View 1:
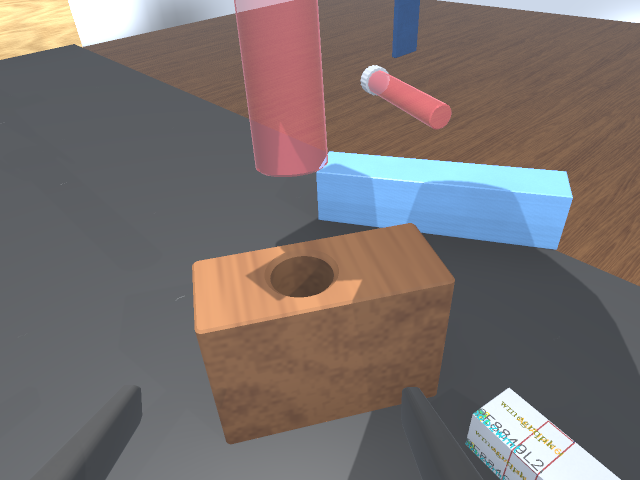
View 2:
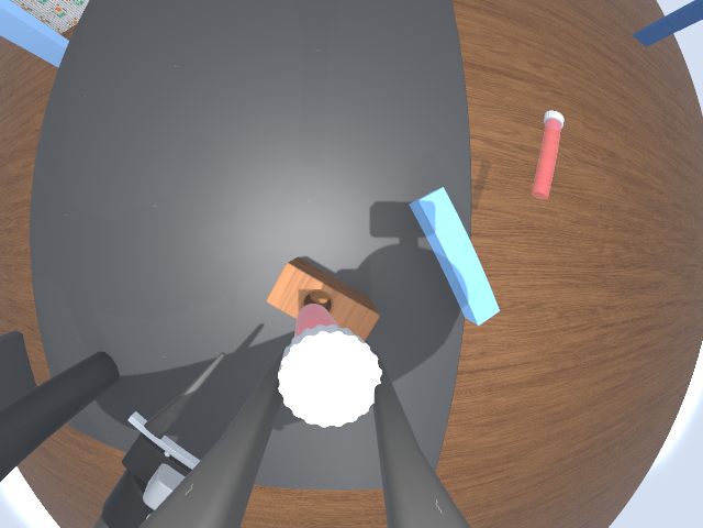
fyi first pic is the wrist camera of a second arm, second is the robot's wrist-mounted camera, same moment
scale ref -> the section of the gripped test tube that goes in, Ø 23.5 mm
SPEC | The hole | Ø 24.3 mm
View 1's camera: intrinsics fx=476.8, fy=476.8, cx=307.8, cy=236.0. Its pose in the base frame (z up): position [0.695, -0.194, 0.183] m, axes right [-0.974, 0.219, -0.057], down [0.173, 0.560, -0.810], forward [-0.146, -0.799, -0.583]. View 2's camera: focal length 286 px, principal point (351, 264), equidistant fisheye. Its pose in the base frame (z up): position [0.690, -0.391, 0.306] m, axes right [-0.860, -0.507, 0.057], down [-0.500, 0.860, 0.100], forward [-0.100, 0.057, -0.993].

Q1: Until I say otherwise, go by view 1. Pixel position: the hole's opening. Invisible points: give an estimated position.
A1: (301, 271)
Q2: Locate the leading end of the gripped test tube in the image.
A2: (292, 166)
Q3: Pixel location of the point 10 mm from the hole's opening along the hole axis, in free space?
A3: (299, 250)
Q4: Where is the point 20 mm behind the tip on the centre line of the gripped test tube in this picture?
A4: (286, 103)
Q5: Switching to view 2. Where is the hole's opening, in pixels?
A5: (317, 305)
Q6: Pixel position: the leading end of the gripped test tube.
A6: (313, 319)
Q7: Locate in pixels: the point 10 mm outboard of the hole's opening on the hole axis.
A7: (316, 308)
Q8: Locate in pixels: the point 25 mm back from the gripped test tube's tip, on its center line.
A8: (315, 325)
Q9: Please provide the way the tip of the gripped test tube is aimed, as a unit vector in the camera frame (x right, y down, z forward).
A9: [-0.17, 0.05, 0.98]
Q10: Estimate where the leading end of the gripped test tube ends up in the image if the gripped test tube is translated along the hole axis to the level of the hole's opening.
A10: (317, 304)
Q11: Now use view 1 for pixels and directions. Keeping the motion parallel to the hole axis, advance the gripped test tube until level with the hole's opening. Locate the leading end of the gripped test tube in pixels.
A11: (301, 271)
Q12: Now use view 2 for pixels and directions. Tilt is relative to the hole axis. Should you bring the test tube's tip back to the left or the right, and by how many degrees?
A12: The right, 6°
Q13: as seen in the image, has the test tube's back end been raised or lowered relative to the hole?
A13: it's been raised.
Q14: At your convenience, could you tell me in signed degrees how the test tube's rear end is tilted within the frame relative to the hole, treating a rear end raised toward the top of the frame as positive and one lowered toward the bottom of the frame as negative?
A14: +9°
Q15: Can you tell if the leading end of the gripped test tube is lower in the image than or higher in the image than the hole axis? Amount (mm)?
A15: Higher, 0.3 mm
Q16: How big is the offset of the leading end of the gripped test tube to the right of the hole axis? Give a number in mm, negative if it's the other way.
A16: 0.0
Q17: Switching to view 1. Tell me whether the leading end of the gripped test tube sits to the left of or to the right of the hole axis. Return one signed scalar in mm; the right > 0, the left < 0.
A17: -0.2
